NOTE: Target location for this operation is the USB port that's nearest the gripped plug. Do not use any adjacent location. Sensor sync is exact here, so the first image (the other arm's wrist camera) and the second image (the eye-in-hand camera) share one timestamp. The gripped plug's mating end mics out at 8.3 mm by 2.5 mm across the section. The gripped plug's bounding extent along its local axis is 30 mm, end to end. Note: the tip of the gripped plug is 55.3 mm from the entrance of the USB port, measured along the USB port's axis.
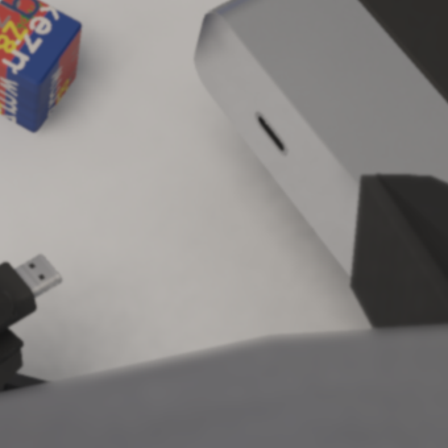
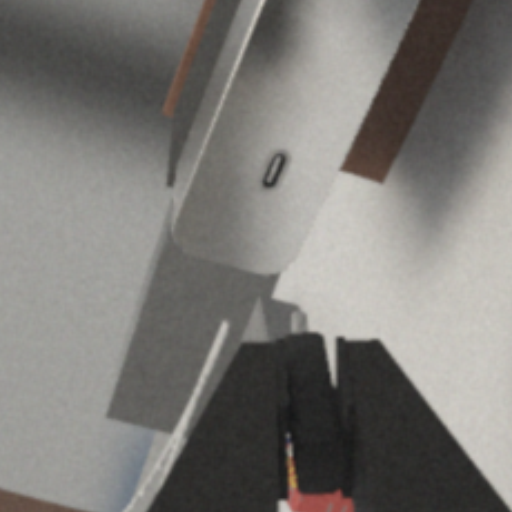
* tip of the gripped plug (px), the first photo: [52, 267]
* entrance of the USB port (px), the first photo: [271, 133]
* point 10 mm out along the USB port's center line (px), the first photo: [232, 155]
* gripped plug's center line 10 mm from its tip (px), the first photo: [9, 292]
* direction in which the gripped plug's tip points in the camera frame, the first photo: [0.85, -0.44, 0.28]
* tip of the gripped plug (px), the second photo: [299, 329]
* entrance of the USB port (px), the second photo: [274, 171]
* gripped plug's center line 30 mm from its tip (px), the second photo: [319, 467]
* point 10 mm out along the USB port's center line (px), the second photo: [277, 195]
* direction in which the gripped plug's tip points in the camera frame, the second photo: [-0.08, -0.39, 0.92]
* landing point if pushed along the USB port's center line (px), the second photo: [277, 163]
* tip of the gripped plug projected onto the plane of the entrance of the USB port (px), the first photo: [276, 140]
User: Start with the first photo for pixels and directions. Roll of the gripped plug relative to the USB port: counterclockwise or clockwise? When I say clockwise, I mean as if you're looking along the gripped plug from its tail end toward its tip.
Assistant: counterclockwise
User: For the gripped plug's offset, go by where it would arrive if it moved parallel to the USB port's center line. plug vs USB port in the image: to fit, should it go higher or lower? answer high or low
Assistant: high
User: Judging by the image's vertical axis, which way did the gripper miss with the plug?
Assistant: Down
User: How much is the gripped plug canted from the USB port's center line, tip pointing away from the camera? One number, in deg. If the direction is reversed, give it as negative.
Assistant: 0
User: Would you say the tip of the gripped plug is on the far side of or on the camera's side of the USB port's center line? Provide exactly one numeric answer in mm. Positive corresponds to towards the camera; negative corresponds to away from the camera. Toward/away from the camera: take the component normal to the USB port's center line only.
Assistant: 1
